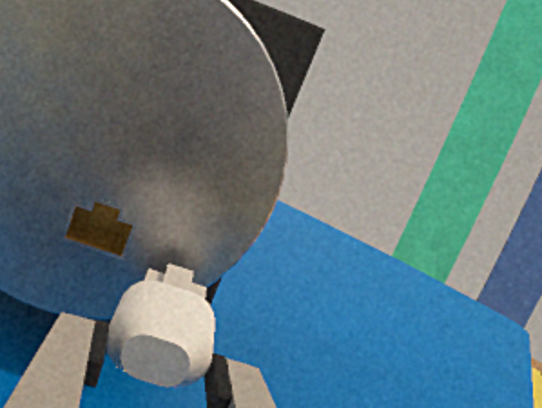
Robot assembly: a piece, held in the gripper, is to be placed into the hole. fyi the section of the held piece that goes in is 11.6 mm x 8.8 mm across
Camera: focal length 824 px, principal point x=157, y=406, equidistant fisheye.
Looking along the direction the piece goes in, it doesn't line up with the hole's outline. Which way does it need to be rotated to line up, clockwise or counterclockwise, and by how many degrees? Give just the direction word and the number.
clockwise 3

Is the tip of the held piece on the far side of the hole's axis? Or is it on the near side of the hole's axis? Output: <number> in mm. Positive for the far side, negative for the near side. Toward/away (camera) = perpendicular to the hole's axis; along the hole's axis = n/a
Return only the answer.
+9

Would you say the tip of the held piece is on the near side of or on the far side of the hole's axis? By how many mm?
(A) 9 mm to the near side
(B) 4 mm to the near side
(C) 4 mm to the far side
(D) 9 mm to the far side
D

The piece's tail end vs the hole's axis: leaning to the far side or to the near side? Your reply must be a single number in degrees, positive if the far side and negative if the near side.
-4

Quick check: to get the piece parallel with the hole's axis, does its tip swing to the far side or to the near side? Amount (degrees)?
Near side, 4°

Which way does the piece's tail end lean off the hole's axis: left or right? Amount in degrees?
Left, 5°

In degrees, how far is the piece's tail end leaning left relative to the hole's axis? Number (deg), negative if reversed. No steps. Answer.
+5
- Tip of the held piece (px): x=172, y=293
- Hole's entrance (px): x=98, y=231
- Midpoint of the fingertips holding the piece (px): x=157, y=349
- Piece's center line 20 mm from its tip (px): x=164, y=325
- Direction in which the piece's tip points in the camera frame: [0.09, -0.41, 0.91]
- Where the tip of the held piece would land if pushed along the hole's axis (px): x=172, y=281
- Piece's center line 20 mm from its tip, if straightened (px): x=173, y=333
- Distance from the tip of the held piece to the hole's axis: 18 mm
